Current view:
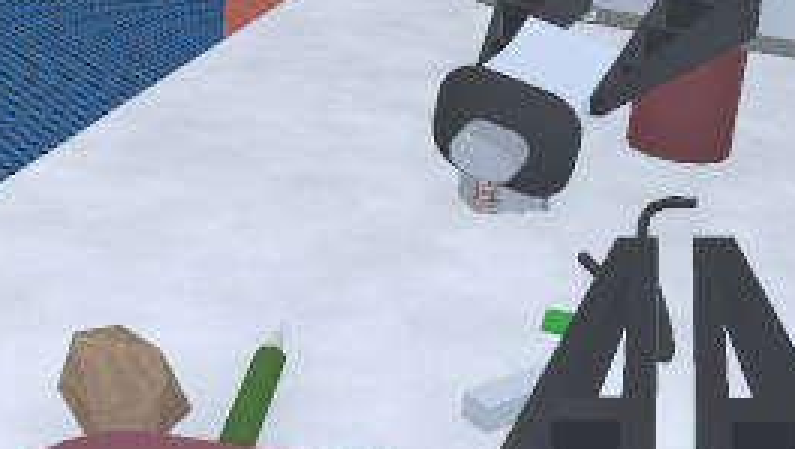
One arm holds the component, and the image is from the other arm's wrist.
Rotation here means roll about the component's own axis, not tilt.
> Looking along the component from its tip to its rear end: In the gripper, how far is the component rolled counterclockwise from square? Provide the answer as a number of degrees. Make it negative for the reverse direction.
-11
